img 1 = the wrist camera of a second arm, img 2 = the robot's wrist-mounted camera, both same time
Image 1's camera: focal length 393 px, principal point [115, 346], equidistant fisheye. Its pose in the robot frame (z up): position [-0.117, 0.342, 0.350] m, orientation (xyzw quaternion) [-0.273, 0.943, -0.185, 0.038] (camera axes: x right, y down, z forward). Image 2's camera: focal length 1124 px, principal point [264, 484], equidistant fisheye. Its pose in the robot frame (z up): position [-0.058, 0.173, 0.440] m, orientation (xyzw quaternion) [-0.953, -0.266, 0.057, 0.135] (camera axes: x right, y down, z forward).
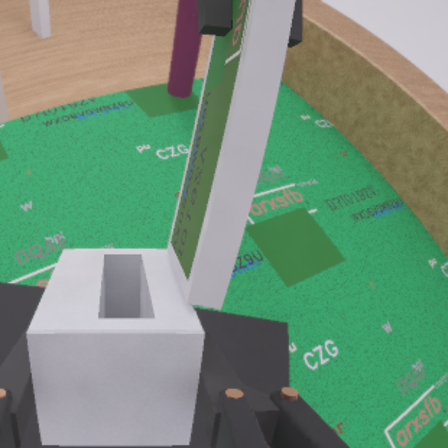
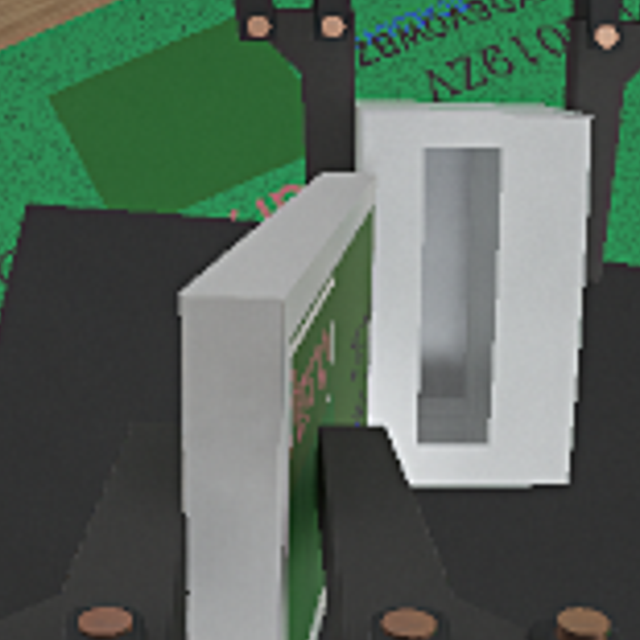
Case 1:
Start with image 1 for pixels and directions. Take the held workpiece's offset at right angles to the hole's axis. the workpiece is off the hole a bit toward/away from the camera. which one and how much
away, 5.2 mm
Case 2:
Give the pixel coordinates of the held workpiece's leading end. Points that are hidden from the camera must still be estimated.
[189, 274]
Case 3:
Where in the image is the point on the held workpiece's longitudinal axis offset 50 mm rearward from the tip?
[222, 138]
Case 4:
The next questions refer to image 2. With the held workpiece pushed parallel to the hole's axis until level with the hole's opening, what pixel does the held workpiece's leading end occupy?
[346, 312]
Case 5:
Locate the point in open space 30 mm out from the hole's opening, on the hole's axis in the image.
[486, 336]
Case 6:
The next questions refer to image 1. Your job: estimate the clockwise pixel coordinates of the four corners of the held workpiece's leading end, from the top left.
[166, 250], [190, 255], [220, 310], [186, 303]
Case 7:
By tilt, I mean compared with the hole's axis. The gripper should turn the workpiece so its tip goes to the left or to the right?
So the tip goes to the right.
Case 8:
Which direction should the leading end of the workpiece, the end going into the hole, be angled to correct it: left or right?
right
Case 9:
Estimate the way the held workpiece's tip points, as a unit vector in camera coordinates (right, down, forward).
[-0.17, 0.86, 0.49]
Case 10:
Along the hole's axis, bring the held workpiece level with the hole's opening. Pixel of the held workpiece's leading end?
[188, 277]
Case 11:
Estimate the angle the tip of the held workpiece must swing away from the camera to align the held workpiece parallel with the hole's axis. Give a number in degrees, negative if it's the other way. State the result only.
+1
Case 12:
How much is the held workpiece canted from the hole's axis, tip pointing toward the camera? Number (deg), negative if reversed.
+1
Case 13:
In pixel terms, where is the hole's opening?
[124, 279]
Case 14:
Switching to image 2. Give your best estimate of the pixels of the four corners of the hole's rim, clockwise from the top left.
[423, 146], [501, 148], [488, 444], [416, 445]
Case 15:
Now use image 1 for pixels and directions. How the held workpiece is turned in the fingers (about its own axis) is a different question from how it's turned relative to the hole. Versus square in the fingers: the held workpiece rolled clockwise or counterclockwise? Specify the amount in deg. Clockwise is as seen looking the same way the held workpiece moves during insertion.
0 degrees
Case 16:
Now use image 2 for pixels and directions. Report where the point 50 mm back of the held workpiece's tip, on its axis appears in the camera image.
[314, 383]
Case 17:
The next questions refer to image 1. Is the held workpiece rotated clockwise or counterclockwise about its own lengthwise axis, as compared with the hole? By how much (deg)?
clockwise, 1 degree
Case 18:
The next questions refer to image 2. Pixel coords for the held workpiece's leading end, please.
[346, 313]
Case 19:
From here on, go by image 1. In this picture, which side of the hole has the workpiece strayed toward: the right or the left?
It has strayed toward the right.
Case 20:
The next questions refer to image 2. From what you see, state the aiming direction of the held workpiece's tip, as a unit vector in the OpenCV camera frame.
[0.17, -0.37, 0.91]
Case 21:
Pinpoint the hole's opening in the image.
[458, 300]
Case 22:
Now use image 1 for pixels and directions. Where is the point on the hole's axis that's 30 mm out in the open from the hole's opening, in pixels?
[125, 194]
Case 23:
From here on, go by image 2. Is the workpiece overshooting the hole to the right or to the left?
left
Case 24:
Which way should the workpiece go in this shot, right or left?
It should go right.
